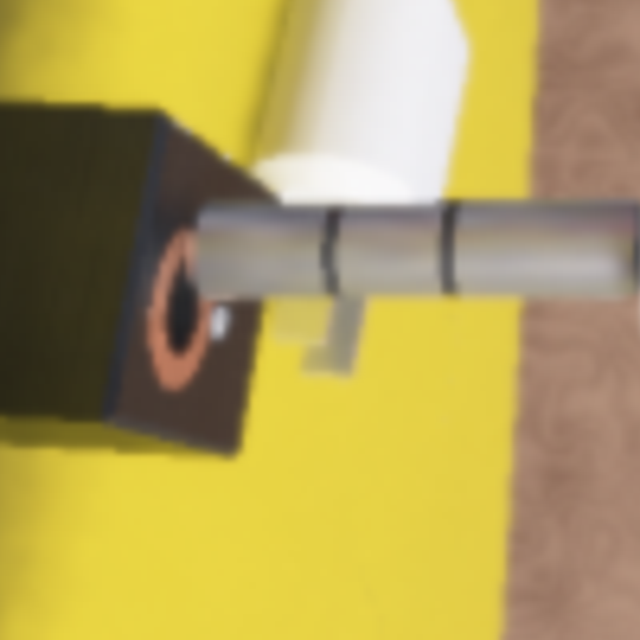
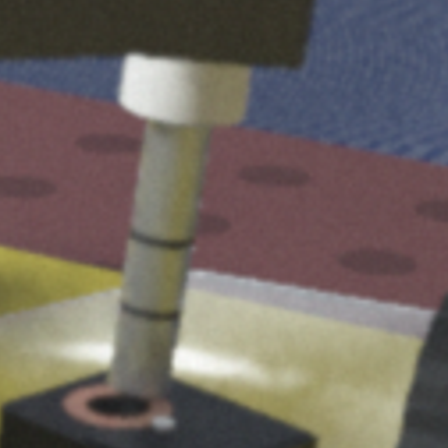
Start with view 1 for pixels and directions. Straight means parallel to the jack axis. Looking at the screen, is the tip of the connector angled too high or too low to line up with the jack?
Too low
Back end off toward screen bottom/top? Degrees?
Toward screen top, 4°
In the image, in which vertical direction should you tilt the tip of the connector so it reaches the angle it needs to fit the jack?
Up
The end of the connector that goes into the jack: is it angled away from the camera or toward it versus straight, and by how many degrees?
Toward the camera, 3°
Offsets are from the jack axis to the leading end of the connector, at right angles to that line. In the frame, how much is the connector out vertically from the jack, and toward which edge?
4 mm, toward the top edge
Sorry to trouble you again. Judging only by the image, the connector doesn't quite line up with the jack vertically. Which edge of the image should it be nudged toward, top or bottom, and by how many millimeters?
Bottom, 4 mm
